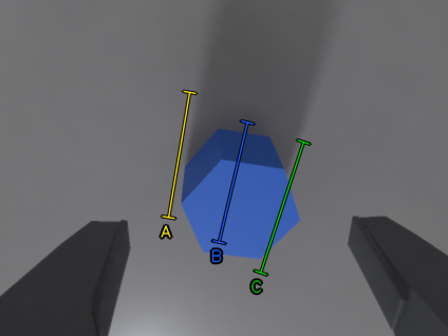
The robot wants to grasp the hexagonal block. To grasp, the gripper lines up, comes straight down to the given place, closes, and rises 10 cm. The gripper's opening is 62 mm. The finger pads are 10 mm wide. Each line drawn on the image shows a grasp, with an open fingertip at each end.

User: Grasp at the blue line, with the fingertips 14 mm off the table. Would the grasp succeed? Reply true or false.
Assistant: true
